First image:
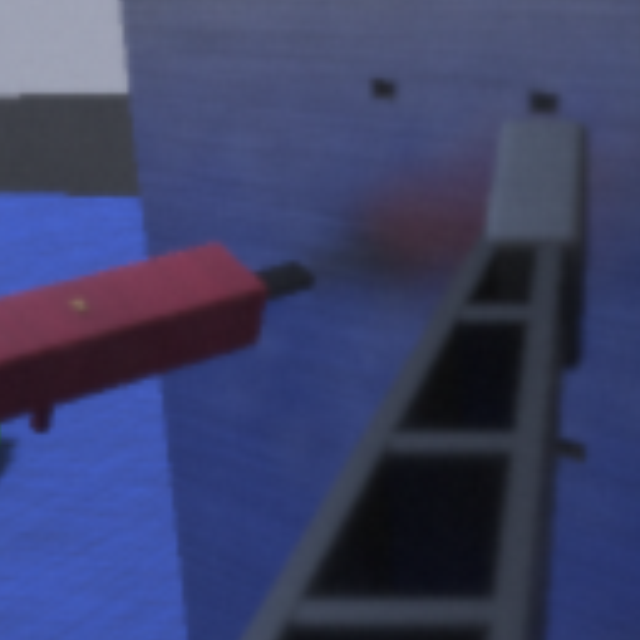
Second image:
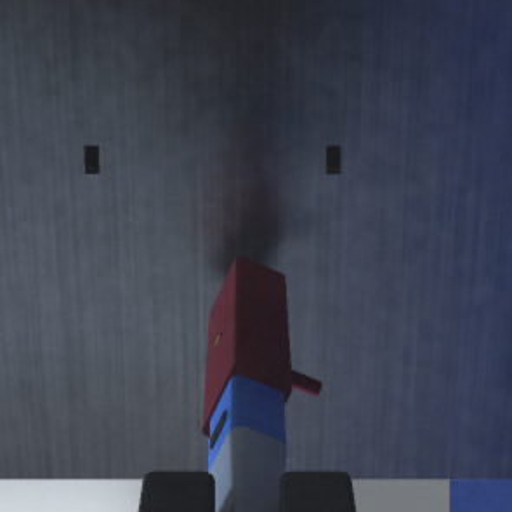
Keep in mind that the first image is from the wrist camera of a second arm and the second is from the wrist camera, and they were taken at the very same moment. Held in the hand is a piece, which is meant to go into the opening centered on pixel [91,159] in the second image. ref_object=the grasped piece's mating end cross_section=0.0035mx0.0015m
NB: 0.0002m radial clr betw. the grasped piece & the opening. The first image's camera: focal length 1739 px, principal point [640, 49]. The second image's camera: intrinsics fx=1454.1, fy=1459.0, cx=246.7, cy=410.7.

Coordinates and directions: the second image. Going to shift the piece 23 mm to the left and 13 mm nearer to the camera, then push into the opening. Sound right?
Not yet. Turn the piece 24 degrees anticlockwise, as seen from its tail end. Then make that move, and push it straight in.
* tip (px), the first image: [304, 274]
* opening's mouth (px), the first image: [383, 89]
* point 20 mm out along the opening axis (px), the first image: [209, 123]
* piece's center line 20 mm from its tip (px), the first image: [138, 321]
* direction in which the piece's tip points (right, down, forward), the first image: [0.68, -0.14, 0.72]
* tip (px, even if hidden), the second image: [247, 273]
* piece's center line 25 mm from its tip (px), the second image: [247, 345]
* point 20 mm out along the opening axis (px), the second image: [75, 206]
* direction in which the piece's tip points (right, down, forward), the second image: [0.00, -0.44, 0.90]
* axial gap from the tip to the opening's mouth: 0 mm
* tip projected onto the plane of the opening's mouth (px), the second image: [247, 273]
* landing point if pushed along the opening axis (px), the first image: [305, 274]
